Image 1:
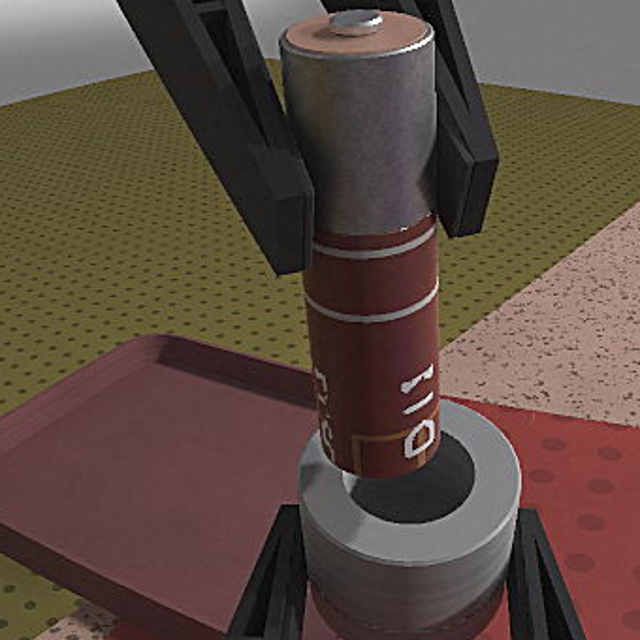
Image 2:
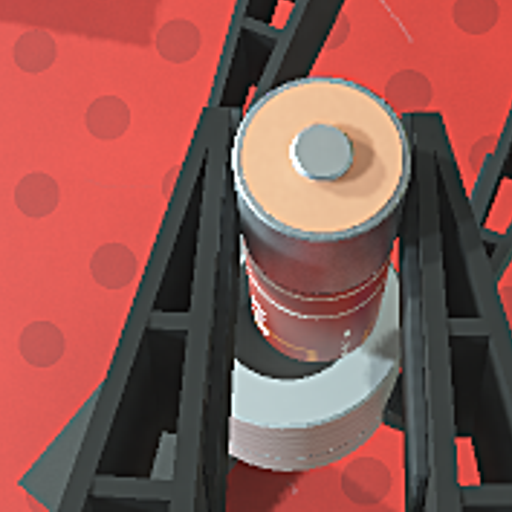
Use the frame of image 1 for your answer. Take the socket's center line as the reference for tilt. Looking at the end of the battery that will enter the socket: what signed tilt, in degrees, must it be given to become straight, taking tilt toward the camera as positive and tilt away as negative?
-5°

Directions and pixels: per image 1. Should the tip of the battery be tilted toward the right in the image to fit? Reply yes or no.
no

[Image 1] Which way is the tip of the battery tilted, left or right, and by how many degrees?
Right, 2 degrees

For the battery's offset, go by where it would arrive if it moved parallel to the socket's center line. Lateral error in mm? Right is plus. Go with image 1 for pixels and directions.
-3.5 mm

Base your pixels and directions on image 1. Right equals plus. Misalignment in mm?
-3.5 mm
